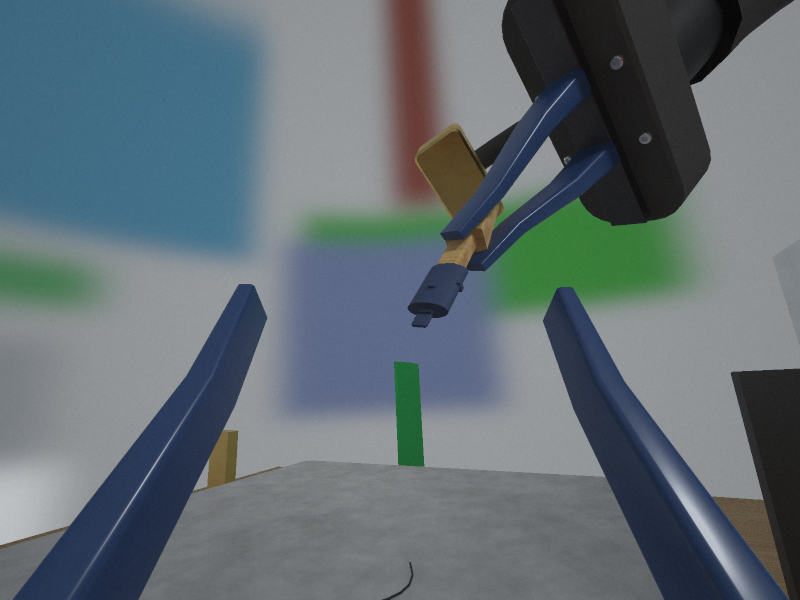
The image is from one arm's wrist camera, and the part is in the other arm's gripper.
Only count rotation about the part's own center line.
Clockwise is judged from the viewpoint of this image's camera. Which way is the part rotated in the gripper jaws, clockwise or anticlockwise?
clockwise
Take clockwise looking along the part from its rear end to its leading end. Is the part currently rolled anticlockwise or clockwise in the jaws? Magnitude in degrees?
18 degrees anticlockwise
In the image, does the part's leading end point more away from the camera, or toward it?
toward
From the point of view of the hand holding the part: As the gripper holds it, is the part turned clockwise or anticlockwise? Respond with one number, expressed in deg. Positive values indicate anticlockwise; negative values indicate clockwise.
18
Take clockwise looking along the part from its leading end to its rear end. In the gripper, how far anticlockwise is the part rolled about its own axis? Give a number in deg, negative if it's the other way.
-18
